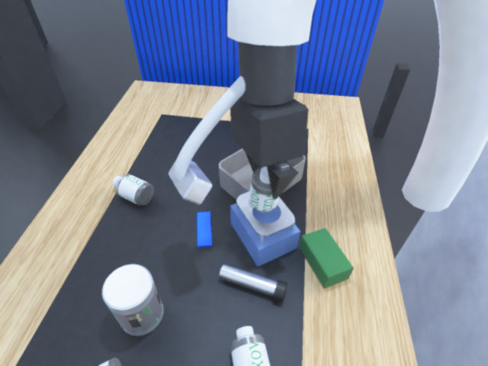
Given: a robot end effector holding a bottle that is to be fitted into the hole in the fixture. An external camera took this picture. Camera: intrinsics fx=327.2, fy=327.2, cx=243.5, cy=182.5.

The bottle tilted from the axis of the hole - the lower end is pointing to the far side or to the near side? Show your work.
If it were straight, the bottle would be seen about 41° from end-on
It's seen about 36° from end-on
Its top leans 41 - 36 = 5° to the near side, so its lower end points to the far side
Final answer: Far side
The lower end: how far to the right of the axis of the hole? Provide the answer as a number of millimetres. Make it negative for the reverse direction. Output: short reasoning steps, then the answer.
Lower end at (262, 202), hole at (266, 211)
Gap along the axis ≈ 18.0 mm
Pushed straight in, it lands at (262, 210)
Its miss has a component of 4.7 px left
Scale that way ≈ 0.71 px/mm
Offset = 4.7 / 0.71 = 6.6 mm
Final answer: -6.6
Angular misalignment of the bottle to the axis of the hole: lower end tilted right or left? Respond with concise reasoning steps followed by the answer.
Lower end at (262, 202)
50 mm back along its center line: (267, 179)
If it were straight, that would be at (264, 176)
The difference has a component of 2.6 px right
At about 0.79 px/mm, that's 2.6 / 0.79 = 3.3 mm
Its top leans asin(3.3 / 50) = 4° that way, so its lower end points left
Final answer: Left
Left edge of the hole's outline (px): (252, 210)
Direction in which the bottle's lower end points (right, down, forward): [-0.07, 0.62, 0.78]
